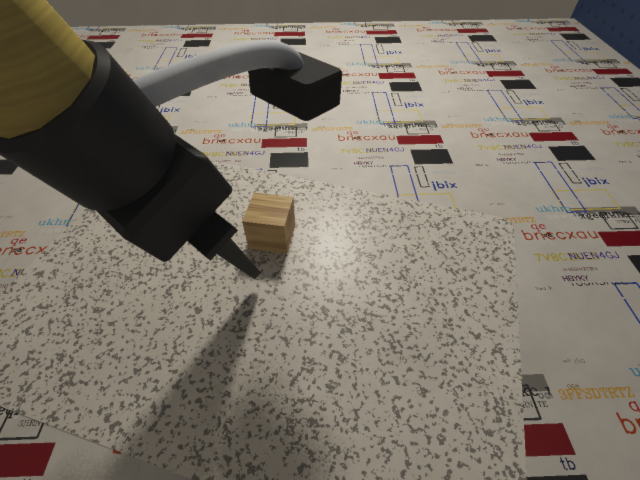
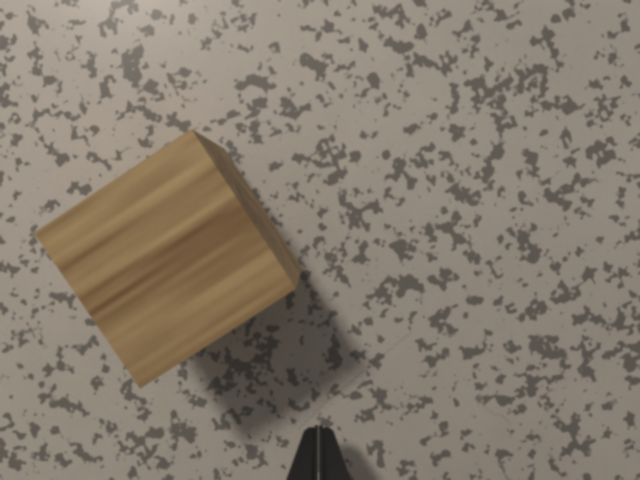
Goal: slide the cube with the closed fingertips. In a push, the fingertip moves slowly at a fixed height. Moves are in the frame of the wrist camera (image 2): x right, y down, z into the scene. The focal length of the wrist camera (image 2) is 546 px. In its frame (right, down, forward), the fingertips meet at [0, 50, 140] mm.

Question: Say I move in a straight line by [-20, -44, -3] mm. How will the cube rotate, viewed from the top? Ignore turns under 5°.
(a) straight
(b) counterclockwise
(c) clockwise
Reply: b
